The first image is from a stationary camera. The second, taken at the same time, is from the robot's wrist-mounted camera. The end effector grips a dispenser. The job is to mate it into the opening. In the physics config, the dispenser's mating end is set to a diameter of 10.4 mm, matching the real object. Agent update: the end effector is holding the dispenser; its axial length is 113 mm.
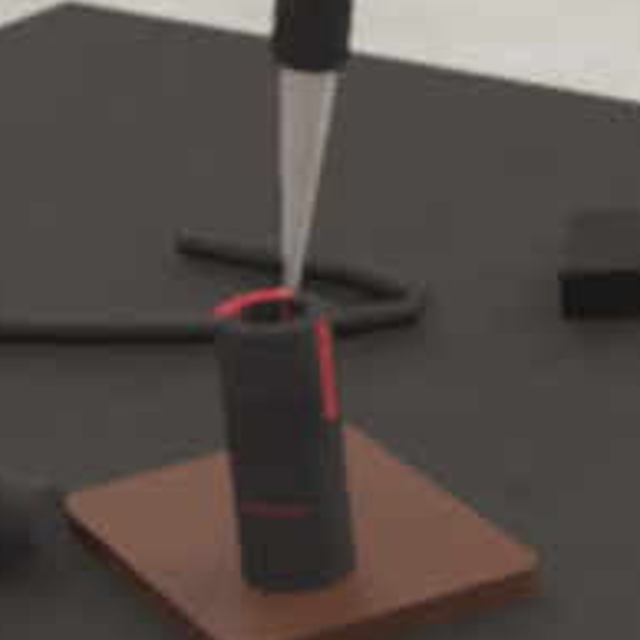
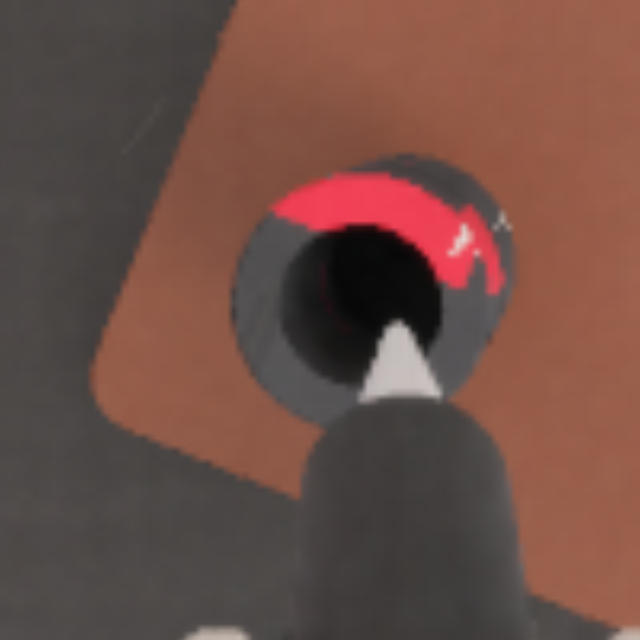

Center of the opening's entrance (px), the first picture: [271, 310]
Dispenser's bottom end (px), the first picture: [290, 290]
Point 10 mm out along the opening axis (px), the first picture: [266, 260]
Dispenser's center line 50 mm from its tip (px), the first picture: [311, 33]
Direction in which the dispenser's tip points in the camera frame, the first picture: [-0.07, 0.93, 0.37]
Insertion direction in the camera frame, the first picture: [0.10, 0.94, 0.33]
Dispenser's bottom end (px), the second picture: [397, 335]
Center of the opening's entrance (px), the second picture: [360, 305]
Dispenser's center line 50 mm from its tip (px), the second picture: [406, 514]
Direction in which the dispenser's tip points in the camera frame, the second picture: [-0.09, -0.24, 0.97]
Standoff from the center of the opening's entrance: 3.3 mm
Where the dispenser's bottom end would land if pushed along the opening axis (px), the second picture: [400, 332]
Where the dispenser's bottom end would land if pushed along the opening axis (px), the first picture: [292, 307]
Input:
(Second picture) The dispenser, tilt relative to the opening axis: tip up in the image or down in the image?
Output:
Up
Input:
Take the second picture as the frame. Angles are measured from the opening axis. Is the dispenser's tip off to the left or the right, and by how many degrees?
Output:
The left, 5°
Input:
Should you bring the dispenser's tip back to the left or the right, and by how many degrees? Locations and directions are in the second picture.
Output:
The right, 5°
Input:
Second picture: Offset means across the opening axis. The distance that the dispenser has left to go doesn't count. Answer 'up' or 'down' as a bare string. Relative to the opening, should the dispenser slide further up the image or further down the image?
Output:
up
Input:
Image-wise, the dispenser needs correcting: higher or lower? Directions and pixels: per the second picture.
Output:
Higher
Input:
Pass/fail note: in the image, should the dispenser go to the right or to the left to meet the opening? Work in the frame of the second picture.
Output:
To the left
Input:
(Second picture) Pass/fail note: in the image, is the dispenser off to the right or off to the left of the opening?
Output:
Off to the right
